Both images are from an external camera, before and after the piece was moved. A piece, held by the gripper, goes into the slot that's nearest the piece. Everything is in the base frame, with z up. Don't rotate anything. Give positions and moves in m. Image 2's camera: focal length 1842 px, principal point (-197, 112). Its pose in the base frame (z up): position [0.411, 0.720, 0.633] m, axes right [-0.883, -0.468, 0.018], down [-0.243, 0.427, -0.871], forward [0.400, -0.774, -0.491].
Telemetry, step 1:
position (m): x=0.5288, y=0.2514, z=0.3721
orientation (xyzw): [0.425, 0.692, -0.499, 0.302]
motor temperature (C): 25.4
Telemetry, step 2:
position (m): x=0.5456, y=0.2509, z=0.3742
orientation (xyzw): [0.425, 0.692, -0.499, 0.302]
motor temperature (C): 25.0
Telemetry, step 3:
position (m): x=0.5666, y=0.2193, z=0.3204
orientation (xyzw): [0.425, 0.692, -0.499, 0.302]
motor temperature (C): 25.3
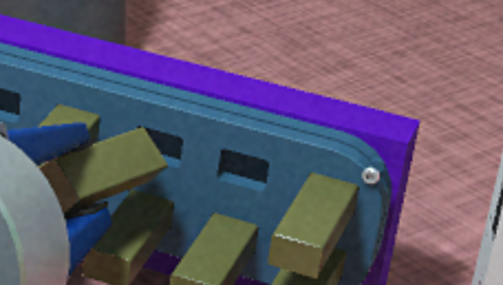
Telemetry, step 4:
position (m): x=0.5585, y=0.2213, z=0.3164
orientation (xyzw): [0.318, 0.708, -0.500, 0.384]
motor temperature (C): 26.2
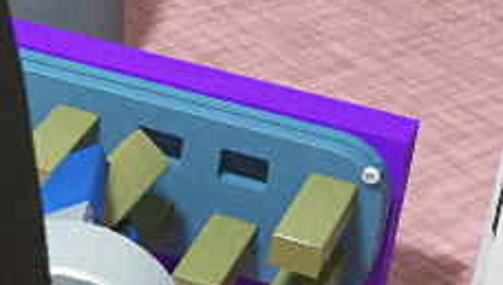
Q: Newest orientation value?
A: [0.318, 0.708, -0.500, 0.384]
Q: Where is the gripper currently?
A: x=0.5585, y=0.2213, z=0.3164
